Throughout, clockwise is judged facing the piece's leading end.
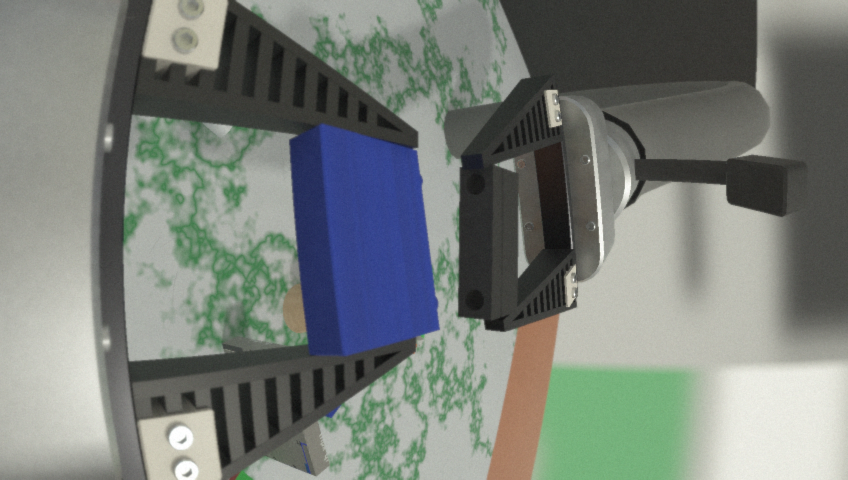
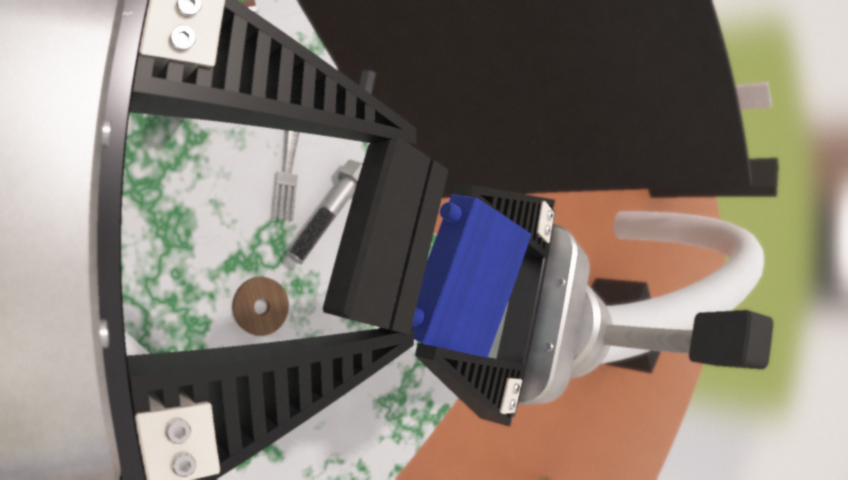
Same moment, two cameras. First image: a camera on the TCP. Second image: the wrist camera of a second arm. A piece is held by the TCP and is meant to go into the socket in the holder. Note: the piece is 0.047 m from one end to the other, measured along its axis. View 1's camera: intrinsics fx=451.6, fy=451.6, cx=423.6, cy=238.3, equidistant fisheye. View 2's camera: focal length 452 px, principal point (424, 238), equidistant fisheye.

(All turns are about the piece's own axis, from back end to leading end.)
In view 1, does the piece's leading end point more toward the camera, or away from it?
Away

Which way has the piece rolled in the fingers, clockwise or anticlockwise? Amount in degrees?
9° clockwise

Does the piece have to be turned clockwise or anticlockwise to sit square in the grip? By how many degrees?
9° anticlockwise
